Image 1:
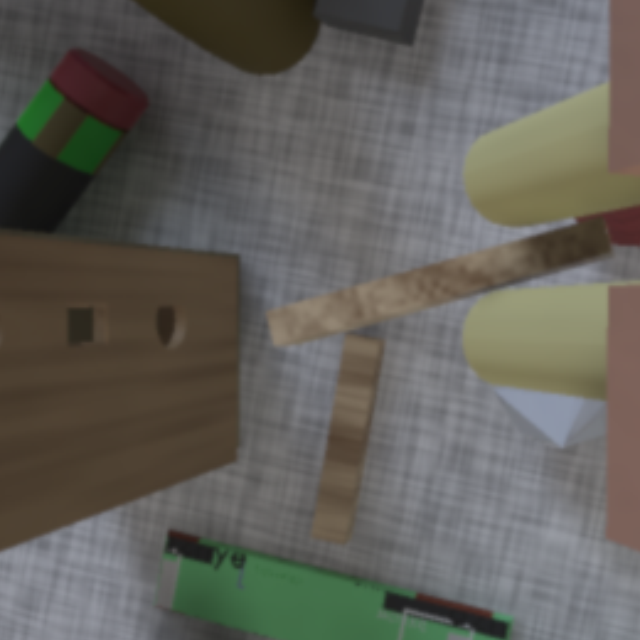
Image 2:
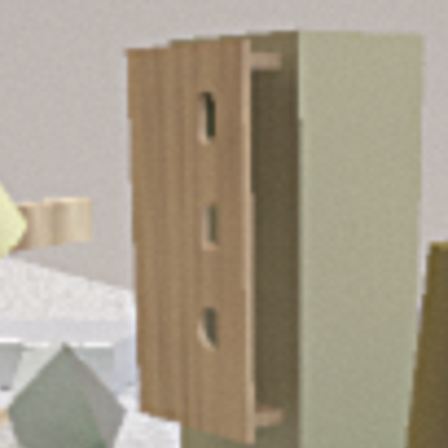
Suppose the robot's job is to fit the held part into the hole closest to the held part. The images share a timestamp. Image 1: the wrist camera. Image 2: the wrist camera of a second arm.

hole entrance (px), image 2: [208, 225]
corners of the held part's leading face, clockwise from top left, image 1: [265, 311], [290, 312], [298, 344], [274, 346]
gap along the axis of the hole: 30.6 mm
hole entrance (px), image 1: [88, 325]
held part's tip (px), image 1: [282, 328]
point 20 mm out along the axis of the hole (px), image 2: [129, 232]
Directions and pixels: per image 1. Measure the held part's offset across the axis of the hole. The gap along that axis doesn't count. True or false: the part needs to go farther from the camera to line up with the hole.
True
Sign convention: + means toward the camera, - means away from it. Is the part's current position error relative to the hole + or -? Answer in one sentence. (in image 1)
The error is +.
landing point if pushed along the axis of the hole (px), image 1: [73, 326]
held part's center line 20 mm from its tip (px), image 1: [422, 289]
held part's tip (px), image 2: [83, 218]
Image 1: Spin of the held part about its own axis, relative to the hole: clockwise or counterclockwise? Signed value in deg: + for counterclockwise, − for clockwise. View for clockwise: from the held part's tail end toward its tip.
-2
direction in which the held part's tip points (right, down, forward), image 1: [-0.96, 0.26, 0.12]
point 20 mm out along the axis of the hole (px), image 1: [220, 326]
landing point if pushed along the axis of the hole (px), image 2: [207, 209]
